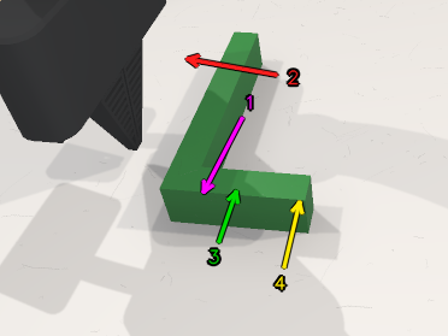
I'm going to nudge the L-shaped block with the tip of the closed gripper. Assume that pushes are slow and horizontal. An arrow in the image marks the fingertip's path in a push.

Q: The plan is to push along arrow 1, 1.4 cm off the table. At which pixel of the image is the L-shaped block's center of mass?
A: (228, 137)

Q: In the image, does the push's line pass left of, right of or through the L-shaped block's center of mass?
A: Through it

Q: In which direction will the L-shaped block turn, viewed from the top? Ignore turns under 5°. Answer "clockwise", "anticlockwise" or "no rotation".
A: no rotation
